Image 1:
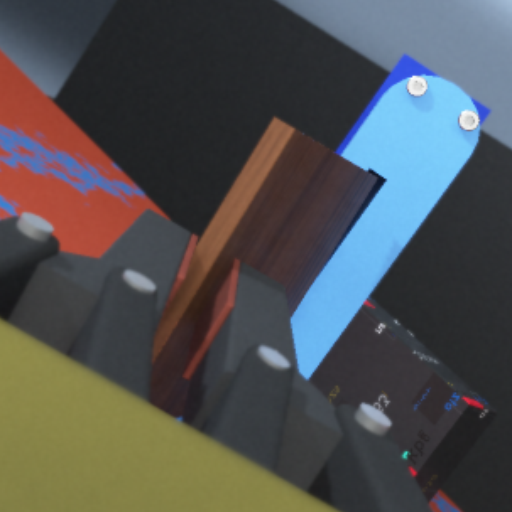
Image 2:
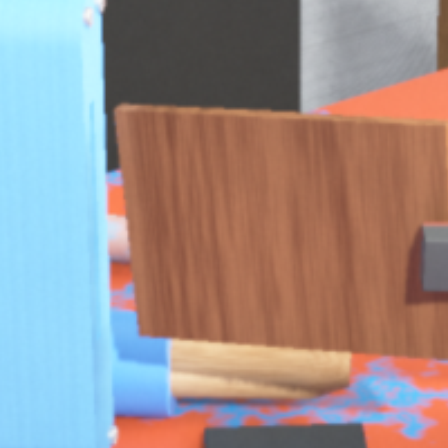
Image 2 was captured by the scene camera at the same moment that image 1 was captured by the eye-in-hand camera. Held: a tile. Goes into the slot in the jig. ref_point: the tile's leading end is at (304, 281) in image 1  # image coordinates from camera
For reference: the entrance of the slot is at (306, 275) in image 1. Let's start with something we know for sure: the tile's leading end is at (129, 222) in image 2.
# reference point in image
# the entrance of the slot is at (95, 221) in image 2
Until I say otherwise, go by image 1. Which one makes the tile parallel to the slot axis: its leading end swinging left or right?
left
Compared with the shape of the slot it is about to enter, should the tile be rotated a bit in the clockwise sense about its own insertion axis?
Yes
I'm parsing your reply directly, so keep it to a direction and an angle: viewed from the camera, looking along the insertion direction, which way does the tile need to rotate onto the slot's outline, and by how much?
clockwise 3.7°
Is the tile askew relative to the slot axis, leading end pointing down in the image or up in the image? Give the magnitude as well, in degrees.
9.7° down
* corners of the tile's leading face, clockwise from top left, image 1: (363, 169), (378, 178), (245, 391), (231, 382)
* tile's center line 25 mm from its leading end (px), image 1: (279, 282)
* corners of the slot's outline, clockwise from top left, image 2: (93, 99), (101, 333), (97, 341), (89, 105)
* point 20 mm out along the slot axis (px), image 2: (171, 223)
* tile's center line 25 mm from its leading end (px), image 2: (218, 228)
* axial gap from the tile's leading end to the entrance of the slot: 8.9 mm
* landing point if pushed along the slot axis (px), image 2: (95, 221)
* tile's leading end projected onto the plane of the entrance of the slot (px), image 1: (306, 275)
